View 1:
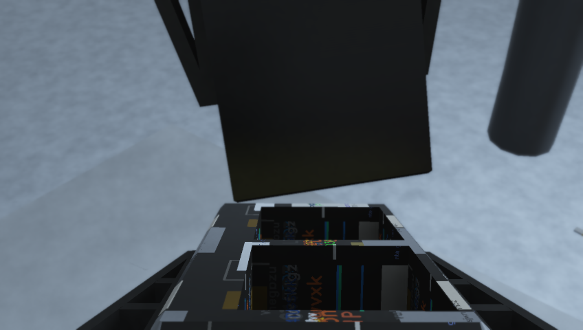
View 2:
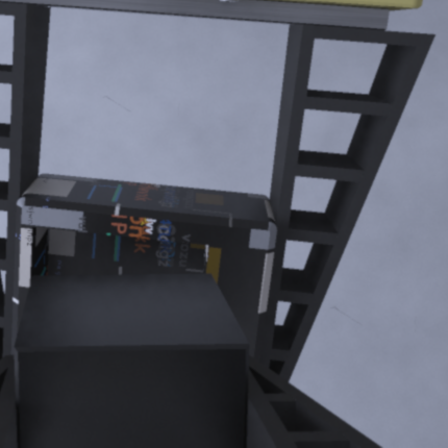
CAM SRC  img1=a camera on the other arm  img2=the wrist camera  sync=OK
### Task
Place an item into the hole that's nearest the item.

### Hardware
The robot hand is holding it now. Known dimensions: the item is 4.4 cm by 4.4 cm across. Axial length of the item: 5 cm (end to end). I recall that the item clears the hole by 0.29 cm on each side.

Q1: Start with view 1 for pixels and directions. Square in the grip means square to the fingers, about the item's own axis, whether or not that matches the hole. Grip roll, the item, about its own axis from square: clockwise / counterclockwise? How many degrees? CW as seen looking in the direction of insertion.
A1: 0°

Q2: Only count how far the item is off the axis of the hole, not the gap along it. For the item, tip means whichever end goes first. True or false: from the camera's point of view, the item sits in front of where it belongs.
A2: True

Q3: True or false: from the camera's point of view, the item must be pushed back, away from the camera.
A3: True

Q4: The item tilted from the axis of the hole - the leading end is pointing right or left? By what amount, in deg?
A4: Right, 7°

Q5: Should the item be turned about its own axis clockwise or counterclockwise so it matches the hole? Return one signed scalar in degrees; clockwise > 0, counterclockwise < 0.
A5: 5

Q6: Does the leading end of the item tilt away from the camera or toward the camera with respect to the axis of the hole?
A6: Away

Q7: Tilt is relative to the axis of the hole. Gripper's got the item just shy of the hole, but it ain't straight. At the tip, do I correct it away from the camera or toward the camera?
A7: Toward

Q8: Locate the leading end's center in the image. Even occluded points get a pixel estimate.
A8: [319, 165]

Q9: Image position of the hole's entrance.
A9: [337, 272]

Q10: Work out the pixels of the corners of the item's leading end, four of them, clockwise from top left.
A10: [238, 158], [379, 138], [428, 173], [237, 202]

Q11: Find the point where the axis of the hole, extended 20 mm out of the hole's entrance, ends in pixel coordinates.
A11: [339, 200]

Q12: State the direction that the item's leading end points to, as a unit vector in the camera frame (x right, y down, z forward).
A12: [0.13, 0.96, 0.24]

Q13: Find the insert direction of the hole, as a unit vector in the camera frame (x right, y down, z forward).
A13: [-0.01, 0.99, 0.14]

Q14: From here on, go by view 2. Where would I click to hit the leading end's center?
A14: [122, 358]

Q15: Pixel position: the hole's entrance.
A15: [113, 317]

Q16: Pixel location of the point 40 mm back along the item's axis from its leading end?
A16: [129, 432]

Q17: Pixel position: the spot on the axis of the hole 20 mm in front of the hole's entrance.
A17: [104, 348]

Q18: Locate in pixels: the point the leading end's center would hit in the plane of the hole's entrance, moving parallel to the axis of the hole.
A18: [132, 310]

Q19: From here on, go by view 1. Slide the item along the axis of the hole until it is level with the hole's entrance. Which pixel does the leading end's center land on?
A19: [318, 276]
